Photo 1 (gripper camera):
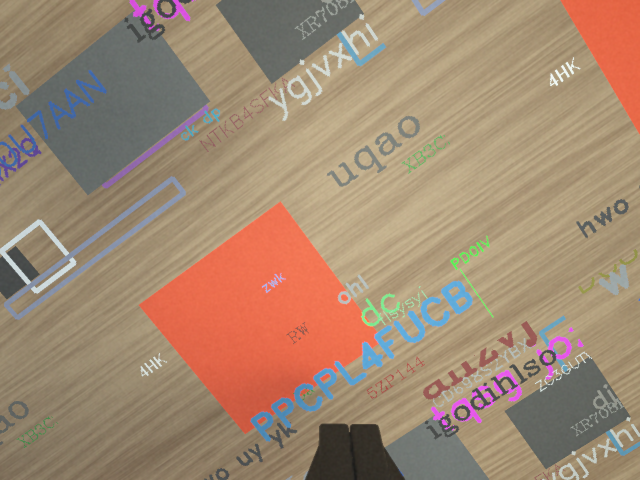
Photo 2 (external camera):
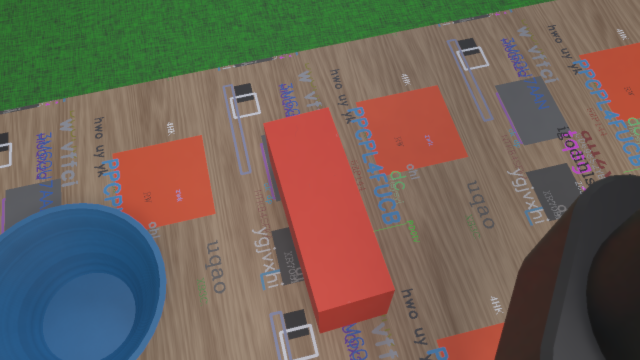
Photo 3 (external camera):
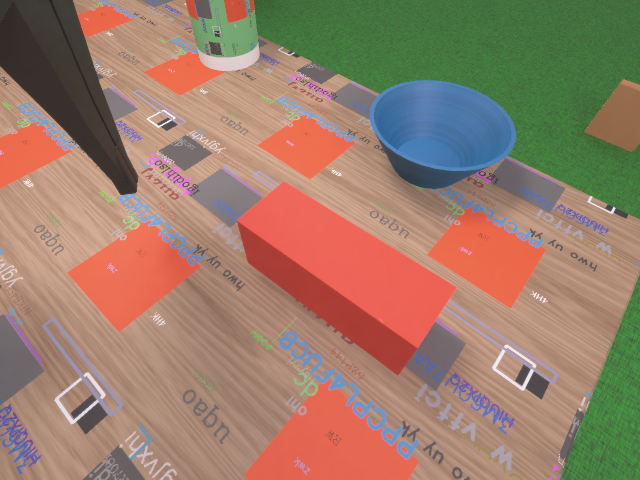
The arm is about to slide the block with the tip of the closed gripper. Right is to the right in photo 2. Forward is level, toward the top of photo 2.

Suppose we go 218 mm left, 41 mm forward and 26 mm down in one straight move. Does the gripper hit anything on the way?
Yes
